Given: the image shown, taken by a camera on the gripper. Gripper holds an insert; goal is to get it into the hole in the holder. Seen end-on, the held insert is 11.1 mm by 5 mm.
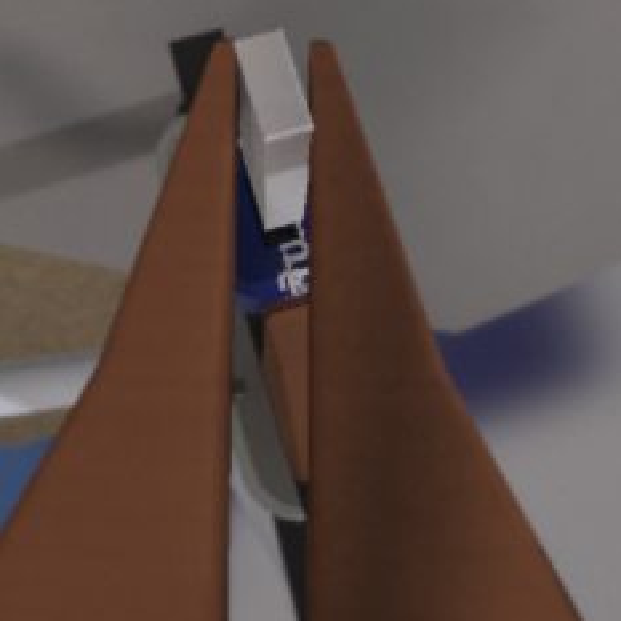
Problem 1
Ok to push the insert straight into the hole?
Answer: Yes. It's lined up and straight, so guide it straight in.
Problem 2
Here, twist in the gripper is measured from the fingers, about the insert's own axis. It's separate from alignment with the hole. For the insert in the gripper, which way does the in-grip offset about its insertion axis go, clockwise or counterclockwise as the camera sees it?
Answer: counterclockwise
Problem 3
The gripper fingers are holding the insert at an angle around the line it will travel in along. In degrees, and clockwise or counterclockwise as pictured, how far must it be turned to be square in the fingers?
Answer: 17 degrees, clockwise
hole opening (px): (271,206)
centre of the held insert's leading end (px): (271,186)
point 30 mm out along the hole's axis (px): (272,134)
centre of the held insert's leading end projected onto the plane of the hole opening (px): (271,207)
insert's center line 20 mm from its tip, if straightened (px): (272,134)
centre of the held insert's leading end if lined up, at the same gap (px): (271,186)
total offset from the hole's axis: 0.0001 m
